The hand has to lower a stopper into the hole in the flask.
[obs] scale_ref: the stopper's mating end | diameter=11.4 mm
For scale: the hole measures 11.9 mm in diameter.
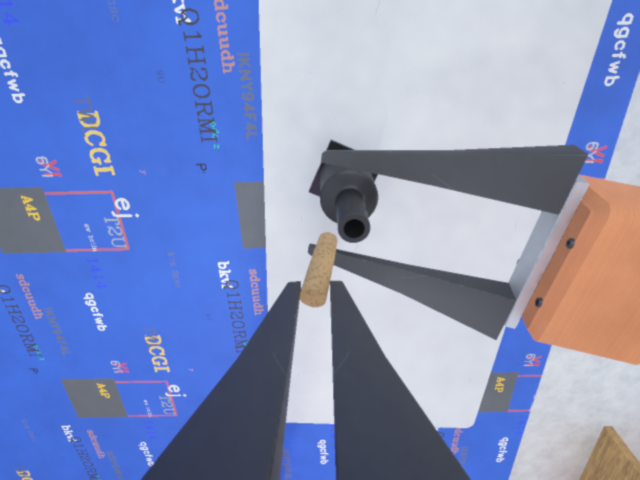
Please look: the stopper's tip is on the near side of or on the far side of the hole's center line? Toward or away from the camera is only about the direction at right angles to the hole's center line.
near side
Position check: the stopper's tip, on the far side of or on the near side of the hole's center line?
near side
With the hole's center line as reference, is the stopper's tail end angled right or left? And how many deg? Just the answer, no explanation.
left, 12 deg
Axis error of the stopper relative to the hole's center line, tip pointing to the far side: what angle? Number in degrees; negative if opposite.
-12
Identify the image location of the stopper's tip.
[328, 239]
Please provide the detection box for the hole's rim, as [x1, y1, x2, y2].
[343, 219, 364, 238]
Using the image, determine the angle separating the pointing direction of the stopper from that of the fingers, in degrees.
23 deg
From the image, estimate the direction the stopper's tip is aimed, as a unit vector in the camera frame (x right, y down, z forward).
[0.18, -0.63, 0.75]
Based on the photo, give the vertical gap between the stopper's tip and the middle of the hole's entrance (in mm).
16.5 mm
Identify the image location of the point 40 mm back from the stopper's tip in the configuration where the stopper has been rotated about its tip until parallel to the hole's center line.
[329, 282]
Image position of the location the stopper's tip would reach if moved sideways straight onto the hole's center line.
[356, 242]
